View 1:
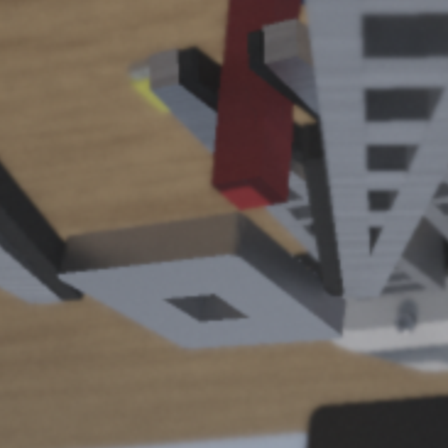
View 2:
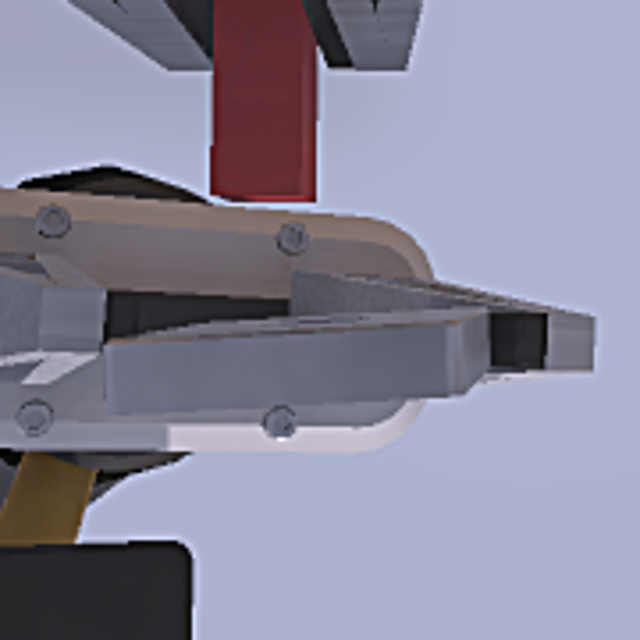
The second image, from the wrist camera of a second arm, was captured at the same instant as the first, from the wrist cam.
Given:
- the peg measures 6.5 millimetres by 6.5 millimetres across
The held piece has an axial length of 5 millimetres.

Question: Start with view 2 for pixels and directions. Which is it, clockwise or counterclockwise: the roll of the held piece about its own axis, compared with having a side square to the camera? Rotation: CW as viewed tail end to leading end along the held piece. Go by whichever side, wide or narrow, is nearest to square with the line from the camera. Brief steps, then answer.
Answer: Across its leading end, its midline runs from [158, 330] to [476, 312]
Square to the camera, that would run from [150, 332] to [475, 311]
So it's rolled about 12° counterclockwise
Final answer: Counterclockwise

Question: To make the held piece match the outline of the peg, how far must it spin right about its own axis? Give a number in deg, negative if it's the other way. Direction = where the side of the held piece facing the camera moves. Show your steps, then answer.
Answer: Across its leading end, its midline runs from [158, 330] to [476, 312]
Matched to the peg, that would run from [156, 331] to [476, 311]
So it's rolled about 3° left
Final answer: +3

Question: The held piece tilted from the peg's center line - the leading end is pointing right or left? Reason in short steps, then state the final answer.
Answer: Leading end at [316, 321]
10 mm back along its center line: [323, 460]
If it were straight, that would be at [314, 461]
The difference has a component of 9.1 px right
At about 14.04 px/mm, that's 9.1 / 14.04 = 0.6 mm
Its tail end leans asin(0.6 / 10) = 3° that way, so its leading end points left
Final answer: Left

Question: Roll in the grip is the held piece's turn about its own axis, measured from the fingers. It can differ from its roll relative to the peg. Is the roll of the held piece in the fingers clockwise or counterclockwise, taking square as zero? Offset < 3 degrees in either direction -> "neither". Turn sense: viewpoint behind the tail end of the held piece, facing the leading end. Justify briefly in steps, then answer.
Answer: Across its leading end, its midline runs from [158, 330] to [476, 312]
Square in the fingers, that would run from [150, 333] to [468, 310]
So it's rolled about 25° counterclockwise
Final answer: Counterclockwise
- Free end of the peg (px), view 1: [249, 194]
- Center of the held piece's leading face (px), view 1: [213, 269]
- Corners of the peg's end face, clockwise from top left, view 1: [210, 185], [260, 176], [287, 202], [239, 210]
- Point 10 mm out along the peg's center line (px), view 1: [243, 273]
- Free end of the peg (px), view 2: [264, 198]
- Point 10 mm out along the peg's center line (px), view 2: [261, 335]
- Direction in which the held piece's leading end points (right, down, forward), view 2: [-0.06, -1.00, 0.06]
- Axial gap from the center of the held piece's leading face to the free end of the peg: 9.0 mm
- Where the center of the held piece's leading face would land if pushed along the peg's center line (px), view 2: [318, 198]
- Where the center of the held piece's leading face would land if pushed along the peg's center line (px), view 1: [219, 198]
